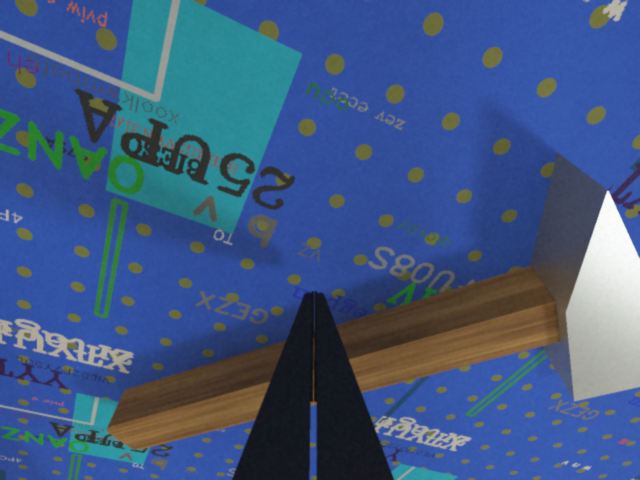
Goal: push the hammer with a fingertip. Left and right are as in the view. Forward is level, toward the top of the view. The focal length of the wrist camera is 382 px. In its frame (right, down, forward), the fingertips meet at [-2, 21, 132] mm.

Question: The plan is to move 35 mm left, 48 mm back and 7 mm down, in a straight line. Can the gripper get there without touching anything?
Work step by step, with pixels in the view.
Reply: Path of the gripper's tip: [314, 299] to [233, 369]
Height above the table: 13 mm to 6 mm
After 46 mm, a finger hits the hammer at [260, 384].
Answer: No

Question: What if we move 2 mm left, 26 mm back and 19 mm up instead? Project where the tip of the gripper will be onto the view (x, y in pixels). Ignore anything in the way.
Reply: [309, 392]
